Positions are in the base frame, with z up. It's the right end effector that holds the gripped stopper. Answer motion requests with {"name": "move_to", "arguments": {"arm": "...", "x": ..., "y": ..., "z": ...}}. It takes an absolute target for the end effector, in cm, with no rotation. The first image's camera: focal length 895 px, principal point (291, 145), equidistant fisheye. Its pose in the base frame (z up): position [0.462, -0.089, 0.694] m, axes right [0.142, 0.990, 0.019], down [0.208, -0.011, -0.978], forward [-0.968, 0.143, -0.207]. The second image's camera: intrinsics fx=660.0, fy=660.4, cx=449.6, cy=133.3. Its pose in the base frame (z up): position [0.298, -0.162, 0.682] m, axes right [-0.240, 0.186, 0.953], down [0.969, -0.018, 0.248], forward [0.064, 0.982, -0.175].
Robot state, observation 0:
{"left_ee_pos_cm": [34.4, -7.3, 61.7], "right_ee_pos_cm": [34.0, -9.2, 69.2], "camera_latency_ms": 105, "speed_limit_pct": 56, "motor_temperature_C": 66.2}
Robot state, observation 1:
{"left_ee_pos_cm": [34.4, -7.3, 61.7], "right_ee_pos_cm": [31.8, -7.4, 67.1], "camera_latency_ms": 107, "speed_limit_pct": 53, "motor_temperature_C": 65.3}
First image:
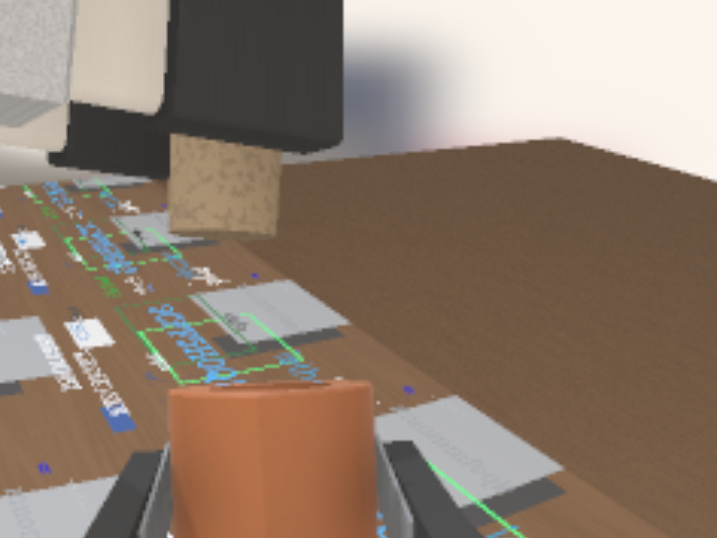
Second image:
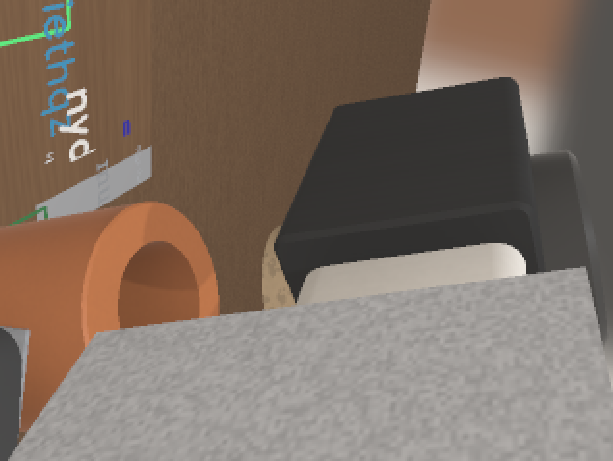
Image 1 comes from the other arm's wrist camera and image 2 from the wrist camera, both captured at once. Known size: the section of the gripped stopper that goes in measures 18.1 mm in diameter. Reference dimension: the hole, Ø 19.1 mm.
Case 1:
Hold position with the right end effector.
{"name": "move_to", "arguments": {"arm": "right", "x": 31.8, "y": -7.4, "z": 67.1}}
